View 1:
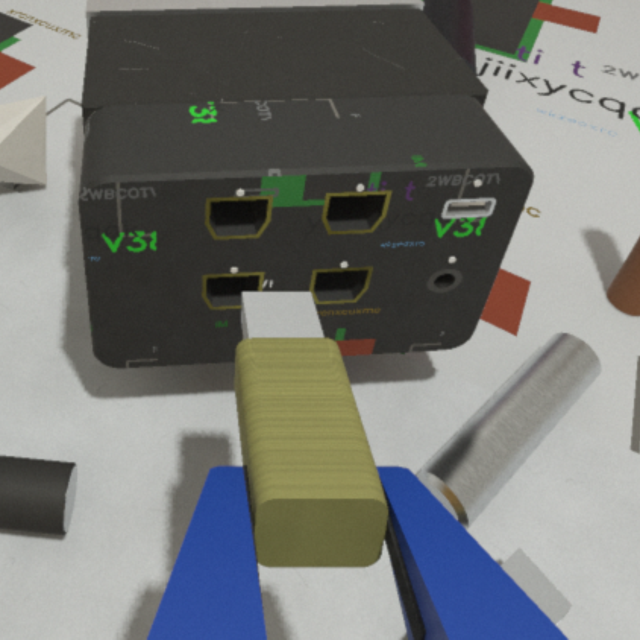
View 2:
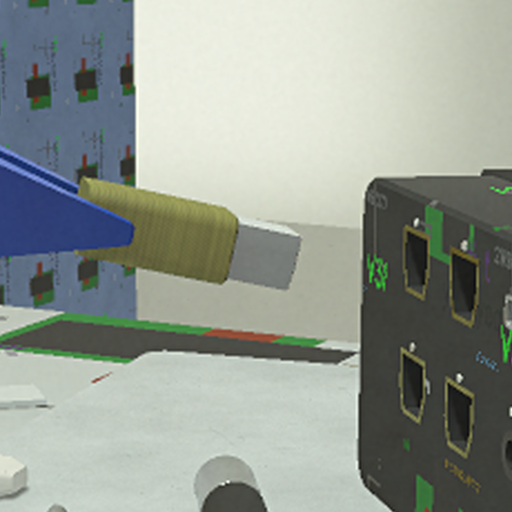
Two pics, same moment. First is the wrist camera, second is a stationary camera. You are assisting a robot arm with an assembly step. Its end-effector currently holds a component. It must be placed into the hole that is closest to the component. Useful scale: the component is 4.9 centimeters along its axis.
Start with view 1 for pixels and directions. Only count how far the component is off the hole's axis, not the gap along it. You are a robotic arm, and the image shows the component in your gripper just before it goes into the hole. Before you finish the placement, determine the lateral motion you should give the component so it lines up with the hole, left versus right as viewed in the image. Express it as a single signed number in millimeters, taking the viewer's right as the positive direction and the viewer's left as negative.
-4.0 mm

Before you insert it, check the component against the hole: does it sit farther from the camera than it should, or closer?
Closer

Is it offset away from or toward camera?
Toward

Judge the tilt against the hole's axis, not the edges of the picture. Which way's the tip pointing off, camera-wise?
Away from the camera.
